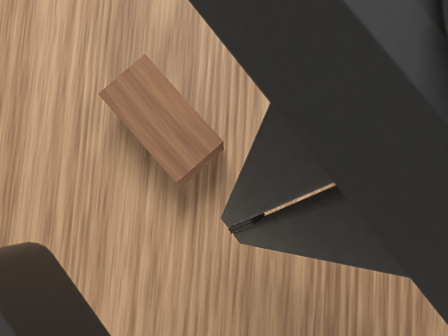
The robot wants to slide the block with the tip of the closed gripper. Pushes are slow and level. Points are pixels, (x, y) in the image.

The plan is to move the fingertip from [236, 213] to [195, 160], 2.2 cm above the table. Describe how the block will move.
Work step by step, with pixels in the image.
In the image, it goes mostly up.
The center of mass is at [166, 124].
The push's line passes through the center of mass.
Pushing up, through the center of mass, slides it with almost no turn.
Answer: It slides along with almost no turn.
